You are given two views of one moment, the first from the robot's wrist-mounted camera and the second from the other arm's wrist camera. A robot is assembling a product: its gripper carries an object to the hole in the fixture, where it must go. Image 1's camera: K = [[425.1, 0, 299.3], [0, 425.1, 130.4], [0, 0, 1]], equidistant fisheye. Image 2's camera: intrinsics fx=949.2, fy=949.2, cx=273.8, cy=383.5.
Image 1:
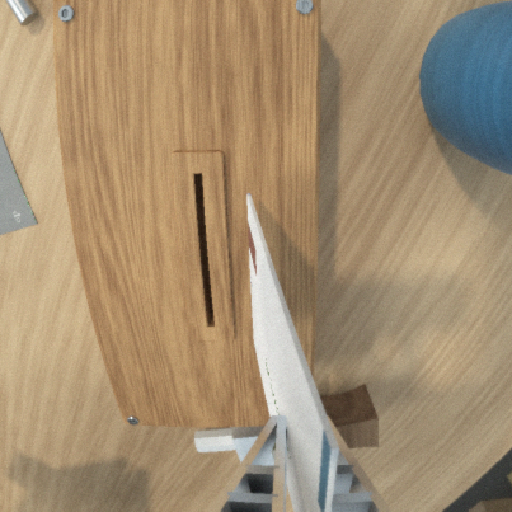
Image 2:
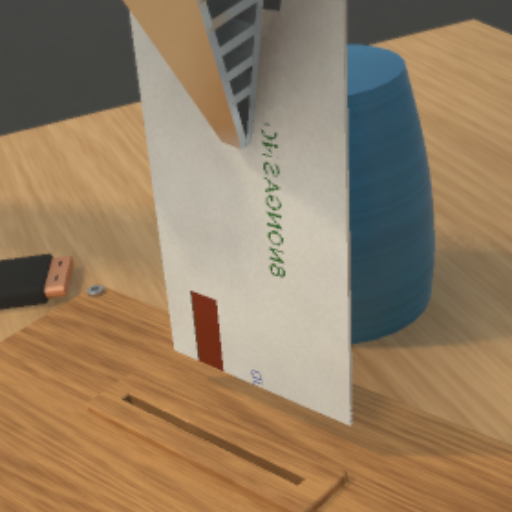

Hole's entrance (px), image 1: (204, 257)
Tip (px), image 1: (251, 274)
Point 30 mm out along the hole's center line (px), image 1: (196, 312)
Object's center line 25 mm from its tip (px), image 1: (263, 322)
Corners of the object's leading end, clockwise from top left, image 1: (247, 197), (250, 197), (256, 338), (253, 338)
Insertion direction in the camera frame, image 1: [-0.13, -0.19, 0.97]
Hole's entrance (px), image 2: (207, 435)
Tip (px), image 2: (257, 385)
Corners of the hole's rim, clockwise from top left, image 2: (122, 398), (129, 393), (305, 477), (297, 484)
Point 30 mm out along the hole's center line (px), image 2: (184, 323)
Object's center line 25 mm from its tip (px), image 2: (249, 287)
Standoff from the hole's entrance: 5.9 mm
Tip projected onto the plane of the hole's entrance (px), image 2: (260, 405)
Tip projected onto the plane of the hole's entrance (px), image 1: (251, 265)
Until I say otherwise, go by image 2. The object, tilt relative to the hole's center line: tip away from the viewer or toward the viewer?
Toward
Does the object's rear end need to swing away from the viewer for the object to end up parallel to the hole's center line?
No
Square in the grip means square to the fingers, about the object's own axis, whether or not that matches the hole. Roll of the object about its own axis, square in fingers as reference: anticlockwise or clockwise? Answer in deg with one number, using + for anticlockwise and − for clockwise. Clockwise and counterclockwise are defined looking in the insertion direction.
0
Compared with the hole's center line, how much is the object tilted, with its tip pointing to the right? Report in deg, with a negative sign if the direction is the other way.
-4
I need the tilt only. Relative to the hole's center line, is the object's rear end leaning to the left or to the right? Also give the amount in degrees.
Right, 4 degrees
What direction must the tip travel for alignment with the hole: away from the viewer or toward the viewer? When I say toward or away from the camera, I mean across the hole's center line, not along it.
Toward
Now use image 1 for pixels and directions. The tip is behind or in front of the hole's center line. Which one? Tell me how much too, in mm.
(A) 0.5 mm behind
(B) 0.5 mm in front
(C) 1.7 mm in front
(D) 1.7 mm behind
D
